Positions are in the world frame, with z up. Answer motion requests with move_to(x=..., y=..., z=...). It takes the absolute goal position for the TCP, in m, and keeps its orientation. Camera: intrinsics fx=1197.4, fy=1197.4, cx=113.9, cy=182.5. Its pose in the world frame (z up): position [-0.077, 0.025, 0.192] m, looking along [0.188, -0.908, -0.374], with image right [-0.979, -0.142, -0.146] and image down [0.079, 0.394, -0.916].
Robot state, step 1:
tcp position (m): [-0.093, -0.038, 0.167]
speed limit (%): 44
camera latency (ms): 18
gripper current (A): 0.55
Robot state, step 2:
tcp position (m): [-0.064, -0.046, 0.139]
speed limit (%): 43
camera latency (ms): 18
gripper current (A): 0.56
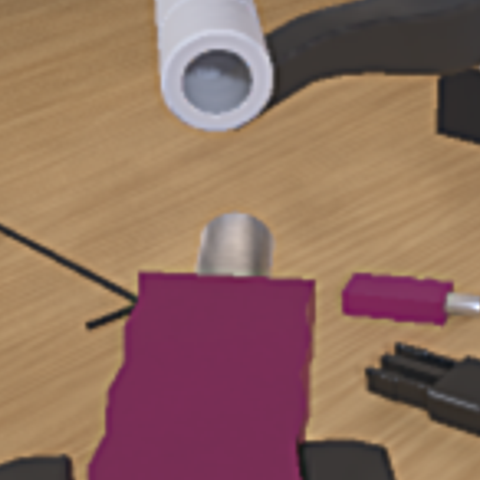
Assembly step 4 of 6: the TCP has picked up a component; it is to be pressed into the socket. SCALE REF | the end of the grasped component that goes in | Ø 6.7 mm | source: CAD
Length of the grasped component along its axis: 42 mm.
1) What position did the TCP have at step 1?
[-0.093, -0.038, 0.167]
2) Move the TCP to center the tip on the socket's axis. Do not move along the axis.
move_to(x=-0.064, y=-0.045, z=0.146)
